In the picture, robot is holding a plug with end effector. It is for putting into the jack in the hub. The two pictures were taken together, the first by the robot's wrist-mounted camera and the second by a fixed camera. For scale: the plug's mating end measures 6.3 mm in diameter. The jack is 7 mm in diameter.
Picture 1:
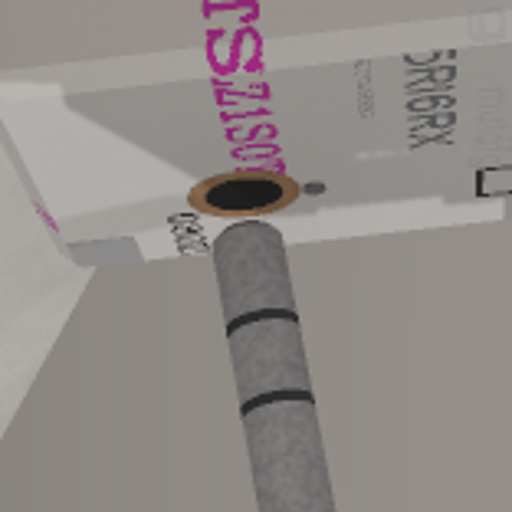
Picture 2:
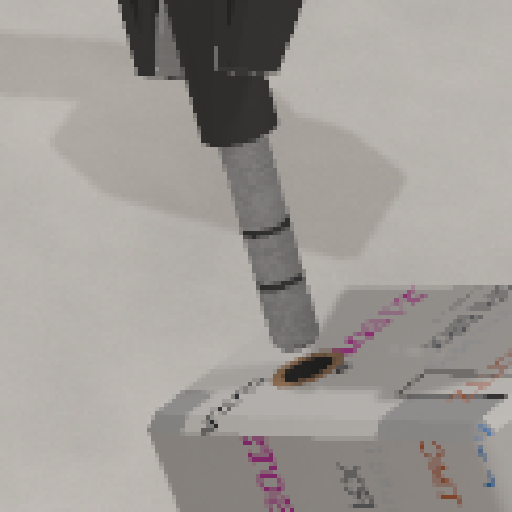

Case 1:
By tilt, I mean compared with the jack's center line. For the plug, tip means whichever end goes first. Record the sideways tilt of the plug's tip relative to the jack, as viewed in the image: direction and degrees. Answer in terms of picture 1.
Left, 5°
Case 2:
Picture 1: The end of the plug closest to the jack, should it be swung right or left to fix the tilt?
It should be swung right.
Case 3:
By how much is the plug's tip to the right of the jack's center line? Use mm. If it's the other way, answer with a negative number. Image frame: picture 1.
0
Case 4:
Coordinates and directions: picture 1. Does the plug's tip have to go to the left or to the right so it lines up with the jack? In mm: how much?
0 mm
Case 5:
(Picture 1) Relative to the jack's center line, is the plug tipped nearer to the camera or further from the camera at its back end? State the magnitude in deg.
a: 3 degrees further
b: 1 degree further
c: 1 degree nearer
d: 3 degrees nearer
d
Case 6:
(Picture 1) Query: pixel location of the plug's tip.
(244, 231)
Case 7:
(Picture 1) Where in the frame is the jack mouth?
(243, 194)
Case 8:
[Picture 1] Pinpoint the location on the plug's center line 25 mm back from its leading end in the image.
(294, 497)
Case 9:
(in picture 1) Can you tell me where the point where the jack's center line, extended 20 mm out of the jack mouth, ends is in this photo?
(262, 407)
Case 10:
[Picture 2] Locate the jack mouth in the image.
(308, 368)
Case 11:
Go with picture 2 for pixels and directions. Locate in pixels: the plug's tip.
(297, 343)
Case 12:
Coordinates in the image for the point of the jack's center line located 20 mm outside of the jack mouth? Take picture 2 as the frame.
(255, 230)
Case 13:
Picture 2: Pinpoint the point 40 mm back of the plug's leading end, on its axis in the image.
(220, 58)
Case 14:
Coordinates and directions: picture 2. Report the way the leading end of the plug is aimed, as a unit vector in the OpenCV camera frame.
[0.25, 0.92, 0.30]
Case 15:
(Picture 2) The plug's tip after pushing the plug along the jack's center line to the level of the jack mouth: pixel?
(307, 368)
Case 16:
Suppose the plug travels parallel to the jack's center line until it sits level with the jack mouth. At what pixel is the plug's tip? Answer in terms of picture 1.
(241, 194)
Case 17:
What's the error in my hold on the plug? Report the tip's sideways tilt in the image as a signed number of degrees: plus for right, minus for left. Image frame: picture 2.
-5°
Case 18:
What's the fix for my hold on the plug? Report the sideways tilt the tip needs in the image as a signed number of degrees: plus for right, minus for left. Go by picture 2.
5°
